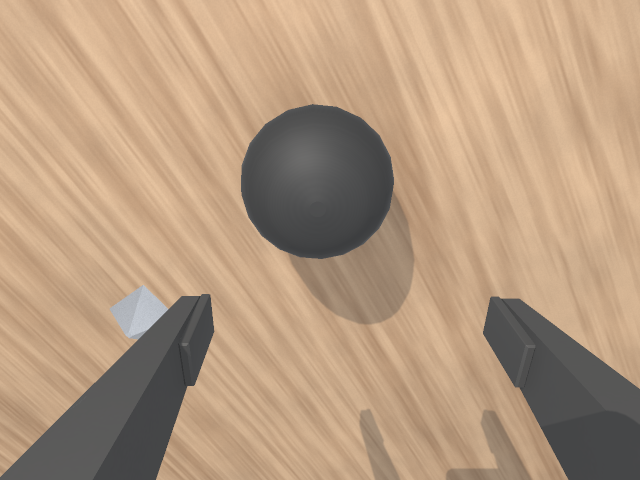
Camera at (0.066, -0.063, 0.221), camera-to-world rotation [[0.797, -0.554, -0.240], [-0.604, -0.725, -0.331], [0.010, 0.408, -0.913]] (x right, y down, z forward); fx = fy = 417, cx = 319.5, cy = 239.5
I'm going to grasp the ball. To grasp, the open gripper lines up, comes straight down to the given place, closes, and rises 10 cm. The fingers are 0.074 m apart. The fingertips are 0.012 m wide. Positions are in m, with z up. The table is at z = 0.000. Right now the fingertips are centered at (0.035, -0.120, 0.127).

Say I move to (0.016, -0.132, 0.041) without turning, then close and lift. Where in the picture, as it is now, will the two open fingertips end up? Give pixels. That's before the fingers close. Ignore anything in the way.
(240, 247) and (395, 249)

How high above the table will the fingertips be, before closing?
0.041 m

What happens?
It slips out as the fingers close.
